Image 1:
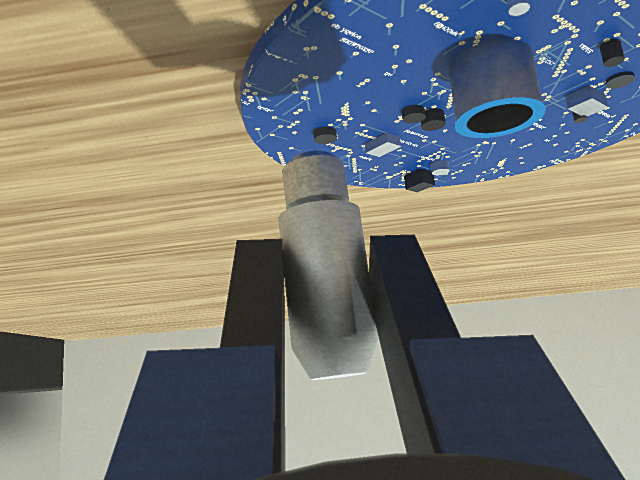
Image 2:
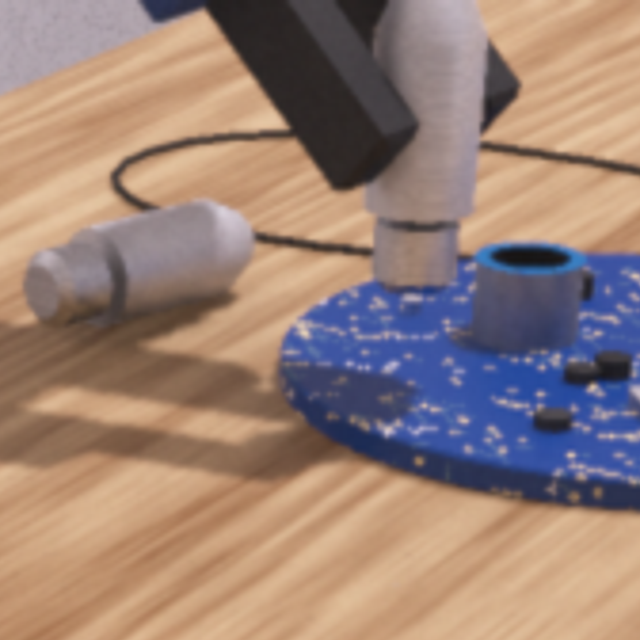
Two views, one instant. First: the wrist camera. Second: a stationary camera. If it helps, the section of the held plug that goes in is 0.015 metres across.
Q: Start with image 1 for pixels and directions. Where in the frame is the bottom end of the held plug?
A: (312, 160)

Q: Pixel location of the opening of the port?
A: (499, 119)

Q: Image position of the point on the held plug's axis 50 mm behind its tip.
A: (338, 370)

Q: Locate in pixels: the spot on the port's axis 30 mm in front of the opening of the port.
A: (519, 240)

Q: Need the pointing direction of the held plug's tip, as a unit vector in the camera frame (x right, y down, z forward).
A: [-0.12, -0.96, 0.27]

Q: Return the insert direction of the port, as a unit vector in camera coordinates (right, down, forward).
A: [-0.08, -0.96, 0.25]

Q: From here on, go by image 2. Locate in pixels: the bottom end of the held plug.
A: (412, 288)

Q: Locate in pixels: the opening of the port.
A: (530, 257)

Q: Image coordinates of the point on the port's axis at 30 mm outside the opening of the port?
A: (544, 95)

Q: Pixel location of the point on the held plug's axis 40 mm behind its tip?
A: (429, 56)

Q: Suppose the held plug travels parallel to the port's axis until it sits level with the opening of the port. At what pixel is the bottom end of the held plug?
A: (410, 318)

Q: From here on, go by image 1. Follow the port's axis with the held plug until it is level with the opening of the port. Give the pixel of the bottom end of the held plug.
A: (310, 139)

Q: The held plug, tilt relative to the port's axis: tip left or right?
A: left

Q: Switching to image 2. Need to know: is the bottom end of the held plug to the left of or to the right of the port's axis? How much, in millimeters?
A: left, 20.8 mm

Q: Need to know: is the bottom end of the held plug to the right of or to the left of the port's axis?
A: left
